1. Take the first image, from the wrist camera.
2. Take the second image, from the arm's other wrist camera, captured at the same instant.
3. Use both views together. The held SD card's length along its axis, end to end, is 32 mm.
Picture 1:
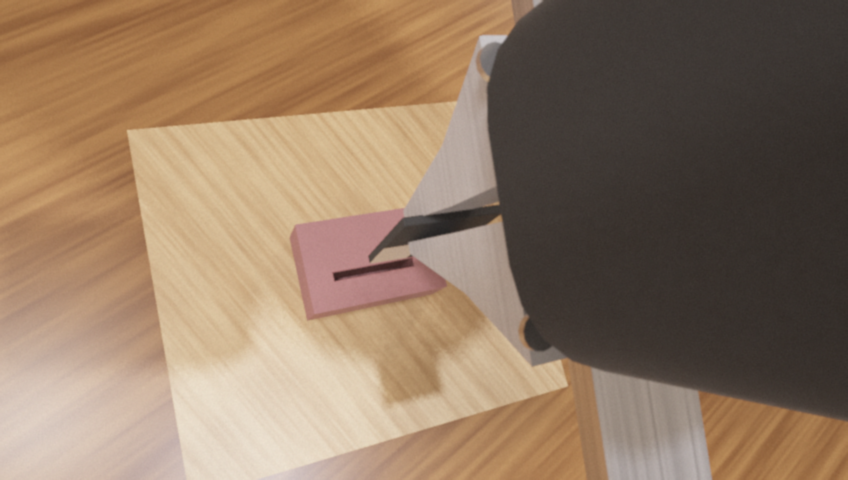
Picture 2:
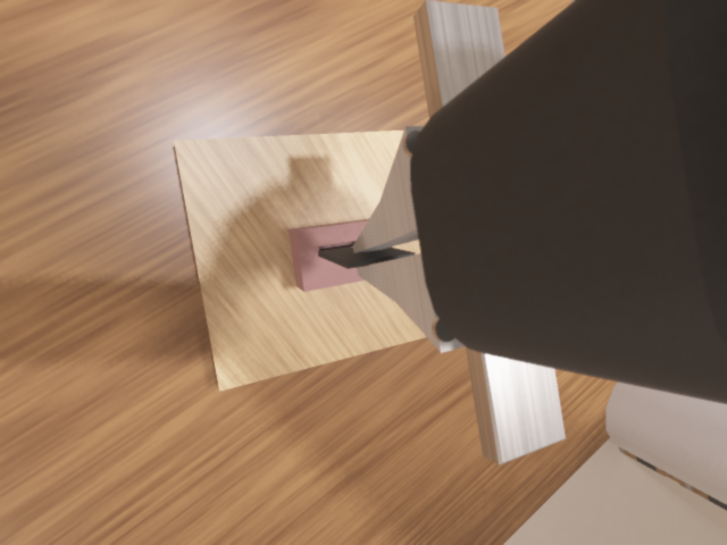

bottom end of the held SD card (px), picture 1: [411, 253]
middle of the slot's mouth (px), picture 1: [374, 269]
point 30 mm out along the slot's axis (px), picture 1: [404, 243]
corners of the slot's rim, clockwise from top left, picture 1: [332, 272], [412, 257], [414, 266], [334, 281]
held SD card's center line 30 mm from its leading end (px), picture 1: [451, 217]
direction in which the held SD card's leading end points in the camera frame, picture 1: [-0.31, 0.27, 0.91]
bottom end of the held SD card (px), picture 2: [347, 249]
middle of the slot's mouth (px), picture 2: [346, 245]
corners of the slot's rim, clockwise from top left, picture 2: [318, 246], [371, 238], [372, 244], [319, 252]
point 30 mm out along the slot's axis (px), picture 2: [374, 251]
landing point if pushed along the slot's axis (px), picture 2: [333, 246]
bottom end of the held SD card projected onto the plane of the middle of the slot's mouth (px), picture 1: [393, 266]

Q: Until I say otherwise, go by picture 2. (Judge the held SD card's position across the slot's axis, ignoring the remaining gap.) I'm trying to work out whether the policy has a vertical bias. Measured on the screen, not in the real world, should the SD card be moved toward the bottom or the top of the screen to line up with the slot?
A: Top

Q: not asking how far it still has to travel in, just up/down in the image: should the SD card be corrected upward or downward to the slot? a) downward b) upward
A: b

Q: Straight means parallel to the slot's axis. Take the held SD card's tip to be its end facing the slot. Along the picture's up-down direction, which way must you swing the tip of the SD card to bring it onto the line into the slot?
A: Downward

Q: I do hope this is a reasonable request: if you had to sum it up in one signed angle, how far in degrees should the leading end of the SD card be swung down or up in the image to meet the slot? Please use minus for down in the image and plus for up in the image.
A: -1.7°

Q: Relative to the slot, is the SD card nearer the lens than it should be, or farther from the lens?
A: Nearer

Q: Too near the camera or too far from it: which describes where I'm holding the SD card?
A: Too near the camera.

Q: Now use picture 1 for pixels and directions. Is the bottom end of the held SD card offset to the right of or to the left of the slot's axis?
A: right
